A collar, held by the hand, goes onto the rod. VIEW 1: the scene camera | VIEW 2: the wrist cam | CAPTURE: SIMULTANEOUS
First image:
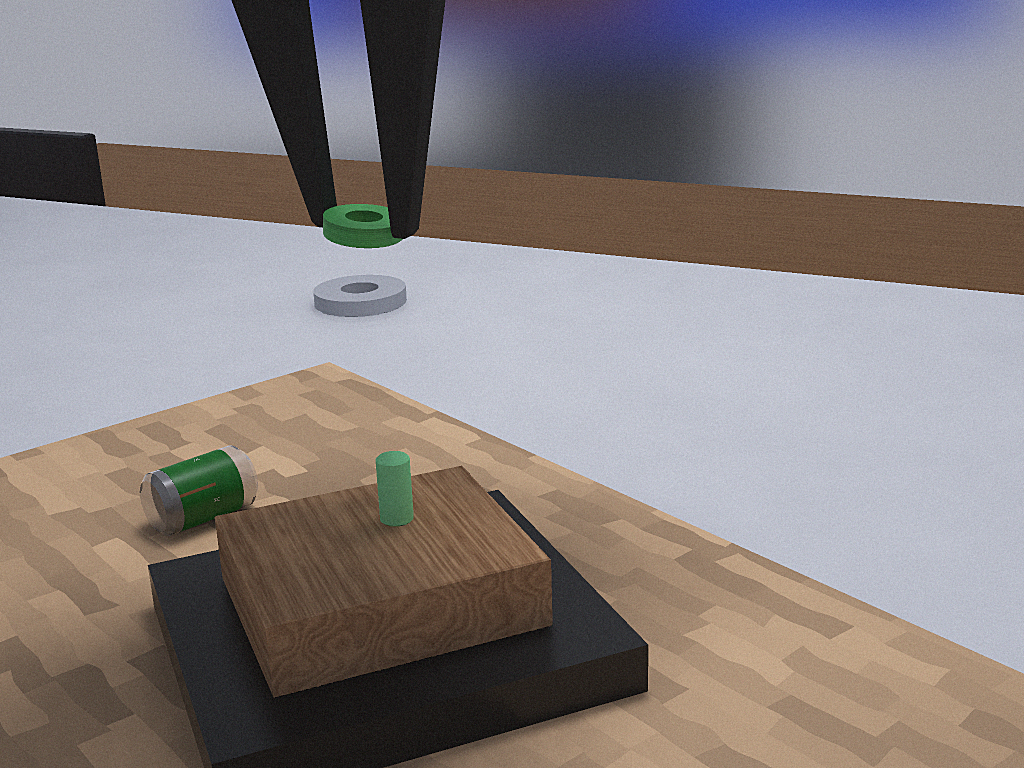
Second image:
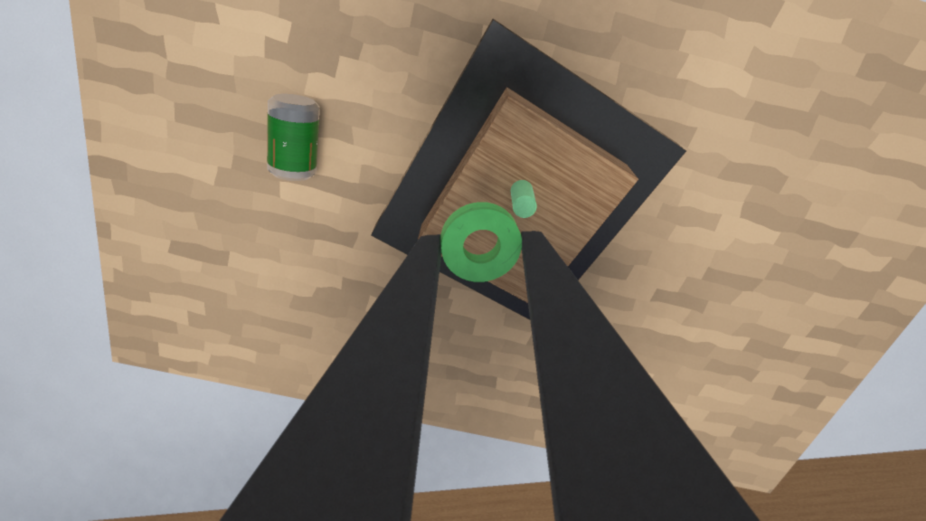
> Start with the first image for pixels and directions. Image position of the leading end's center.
(363, 235)

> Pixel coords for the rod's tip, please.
(392, 456)

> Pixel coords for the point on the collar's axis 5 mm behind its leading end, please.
(364, 216)

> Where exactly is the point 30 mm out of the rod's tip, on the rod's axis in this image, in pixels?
(384, 347)

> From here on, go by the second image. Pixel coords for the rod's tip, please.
(524, 207)

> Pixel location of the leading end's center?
(479, 238)

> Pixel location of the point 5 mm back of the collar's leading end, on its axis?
(481, 246)

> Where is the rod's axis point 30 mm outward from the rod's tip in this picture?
(531, 243)

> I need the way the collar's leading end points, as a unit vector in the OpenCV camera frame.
[-0.09, -0.47, 0.88]

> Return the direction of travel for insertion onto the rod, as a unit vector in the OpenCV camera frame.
[0.03, -0.48, 0.88]

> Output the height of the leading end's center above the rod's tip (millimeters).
53.6 mm

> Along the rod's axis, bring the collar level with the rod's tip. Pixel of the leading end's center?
(480, 172)

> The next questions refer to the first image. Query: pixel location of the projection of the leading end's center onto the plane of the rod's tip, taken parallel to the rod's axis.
(378, 426)

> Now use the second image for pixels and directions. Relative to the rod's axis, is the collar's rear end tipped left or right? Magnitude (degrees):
Right, 7 degrees

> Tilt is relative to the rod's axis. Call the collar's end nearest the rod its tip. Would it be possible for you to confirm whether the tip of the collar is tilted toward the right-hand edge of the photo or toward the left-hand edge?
It is tilted toward the left-hand edge.

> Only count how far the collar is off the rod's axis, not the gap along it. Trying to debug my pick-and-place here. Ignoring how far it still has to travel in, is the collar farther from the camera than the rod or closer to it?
Closer

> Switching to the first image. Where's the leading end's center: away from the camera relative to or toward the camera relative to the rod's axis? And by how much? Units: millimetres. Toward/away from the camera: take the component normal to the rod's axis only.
Away, 21.1 mm

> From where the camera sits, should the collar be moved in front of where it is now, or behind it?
in front

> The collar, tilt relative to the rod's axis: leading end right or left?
Left

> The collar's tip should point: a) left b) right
b

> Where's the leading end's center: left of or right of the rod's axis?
Left

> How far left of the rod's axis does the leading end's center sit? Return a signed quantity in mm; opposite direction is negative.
3.1
